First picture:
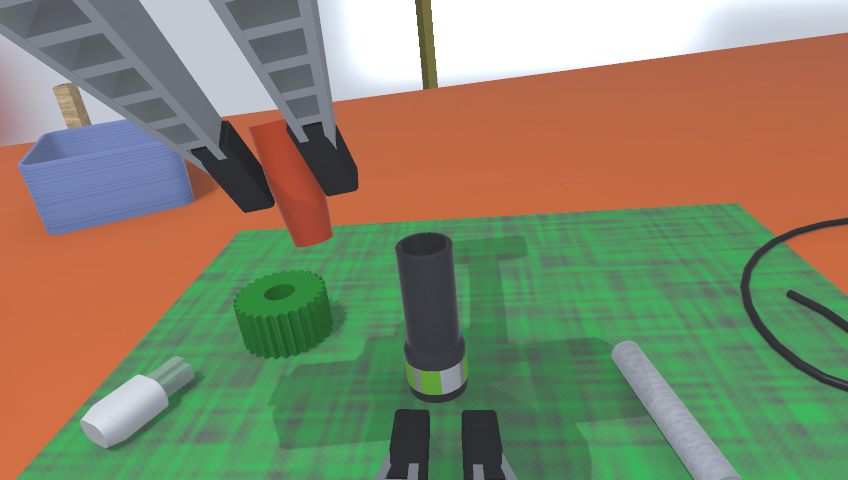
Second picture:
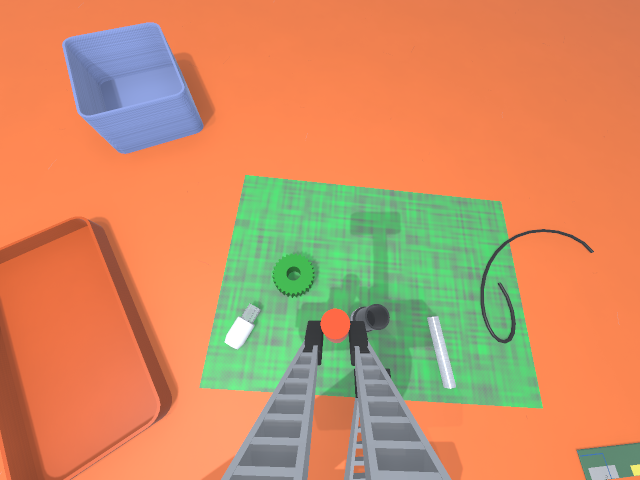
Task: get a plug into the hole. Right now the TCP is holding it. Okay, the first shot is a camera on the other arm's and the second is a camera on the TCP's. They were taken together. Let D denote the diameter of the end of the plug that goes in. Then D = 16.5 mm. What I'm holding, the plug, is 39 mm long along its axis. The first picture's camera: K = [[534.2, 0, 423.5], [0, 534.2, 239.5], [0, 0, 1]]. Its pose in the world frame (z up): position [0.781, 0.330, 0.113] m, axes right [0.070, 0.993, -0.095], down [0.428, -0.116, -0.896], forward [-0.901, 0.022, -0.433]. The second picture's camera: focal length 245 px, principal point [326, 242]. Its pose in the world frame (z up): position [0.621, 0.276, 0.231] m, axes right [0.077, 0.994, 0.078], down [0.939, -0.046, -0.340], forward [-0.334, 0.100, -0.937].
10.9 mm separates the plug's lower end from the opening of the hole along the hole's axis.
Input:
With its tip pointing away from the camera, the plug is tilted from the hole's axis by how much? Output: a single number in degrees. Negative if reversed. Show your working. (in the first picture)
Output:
If it were straight, the plug would be seen about 66° from end-on
It's seen about 77° from end-on
Its rear end leans 77 - 66 = 11° away from the camera, so its tip points toward the camera
Answer: -11
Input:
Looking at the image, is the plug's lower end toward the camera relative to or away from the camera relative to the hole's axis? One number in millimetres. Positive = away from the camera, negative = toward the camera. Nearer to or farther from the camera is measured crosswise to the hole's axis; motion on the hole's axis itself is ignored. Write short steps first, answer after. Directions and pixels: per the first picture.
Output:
The first picture: tip at [314, 240], hole at [423, 244]
The second picture: tip at [336, 333], hole at [377, 316]
Let g be the gap along the axis, d the offset away from the first picture's camera, and s the offset to the right in the first picture
s ≈ -35.7 mm
In the first picture it looks 5.0 mm out along the axis: 0.9 g + 0.44 d + 0.05 s = 5.0
In the second picture it looks 5.9 mm across the axis (down is positive): -1.0 d + 0.03 s = 5.9
Solving: g = 10.9 mm, d = -7.0 mm
Answer: -7.0
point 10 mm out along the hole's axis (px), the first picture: [420, 217]
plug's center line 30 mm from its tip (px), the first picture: [286, 148]
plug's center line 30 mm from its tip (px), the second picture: [335, 326]
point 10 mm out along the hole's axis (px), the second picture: [381, 315]
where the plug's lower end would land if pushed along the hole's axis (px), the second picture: [335, 333]
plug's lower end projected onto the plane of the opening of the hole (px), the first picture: [320, 269]
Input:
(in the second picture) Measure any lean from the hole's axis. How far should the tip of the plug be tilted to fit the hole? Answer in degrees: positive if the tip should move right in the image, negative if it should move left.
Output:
-8°
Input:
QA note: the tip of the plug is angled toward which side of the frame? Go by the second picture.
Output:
Right
